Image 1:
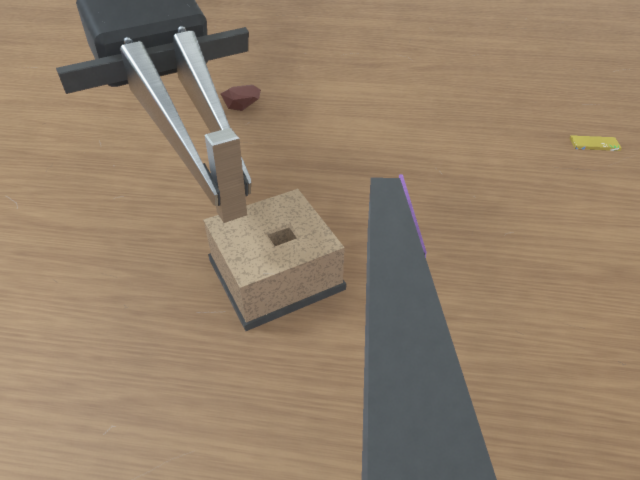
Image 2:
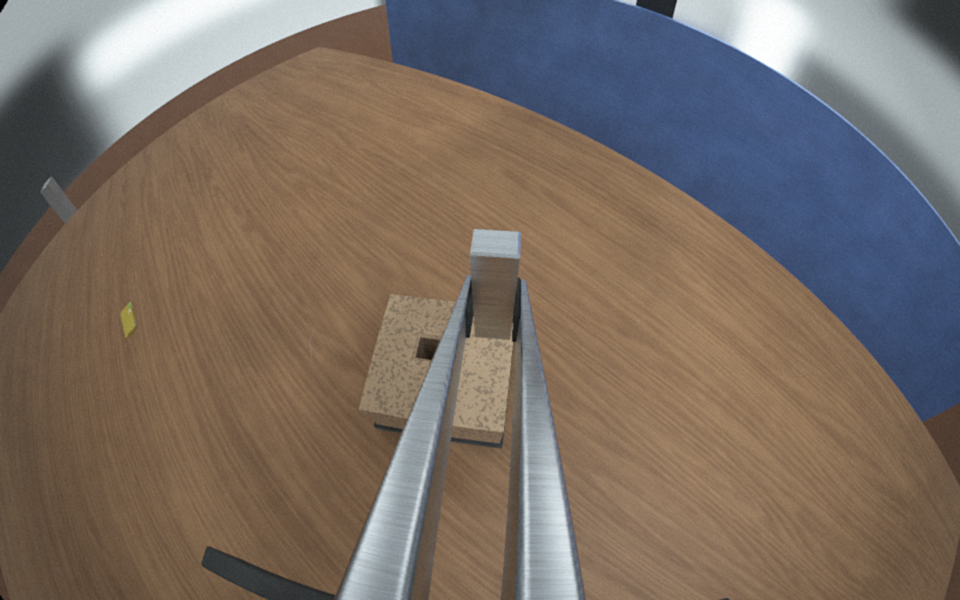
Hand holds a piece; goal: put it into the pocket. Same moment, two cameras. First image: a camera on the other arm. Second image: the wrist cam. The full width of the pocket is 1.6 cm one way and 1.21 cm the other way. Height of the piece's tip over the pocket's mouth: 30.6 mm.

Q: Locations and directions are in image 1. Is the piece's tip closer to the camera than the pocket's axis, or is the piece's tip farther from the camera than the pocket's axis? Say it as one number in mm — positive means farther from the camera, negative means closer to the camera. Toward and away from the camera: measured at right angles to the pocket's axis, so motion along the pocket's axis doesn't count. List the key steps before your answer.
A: Image 1: bottom at [232, 214], pocket at [282, 234]
Image 2: bottom at [493, 328], pocket at [432, 348]
Let g be the gap along the axis, d the offset away from image 1's camera, and s the offset to the right in image 1
s ≈ -29.3 mm
In image 1 it looks 14.2 mm out along the axis: 0.72 g + 0.69 d + 0.04 s = 14.2
In image 2 it looks 1.0 mm out along the axis: 0.43 g - 0.65 d + 0.62 s = 1.0
Solving: g = 30.4 mm, d = -9.4 mm
So: -9.4
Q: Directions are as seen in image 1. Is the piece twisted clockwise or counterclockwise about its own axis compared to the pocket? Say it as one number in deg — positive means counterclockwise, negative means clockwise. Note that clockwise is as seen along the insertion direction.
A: 2
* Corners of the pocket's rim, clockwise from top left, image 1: [267, 233], [289, 225], [297, 236], [274, 244]
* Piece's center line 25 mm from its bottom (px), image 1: [227, 181]
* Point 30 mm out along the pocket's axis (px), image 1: [279, 199]
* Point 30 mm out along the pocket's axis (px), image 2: [424, 320]
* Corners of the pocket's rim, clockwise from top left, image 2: [419, 335], [449, 339], [445, 360], [414, 356]
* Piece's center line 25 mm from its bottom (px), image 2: [494, 296]
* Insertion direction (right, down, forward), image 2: [-0.02, 0.52, 0.85]
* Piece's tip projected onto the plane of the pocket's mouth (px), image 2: [491, 355]
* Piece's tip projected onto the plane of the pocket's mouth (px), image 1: [238, 250]
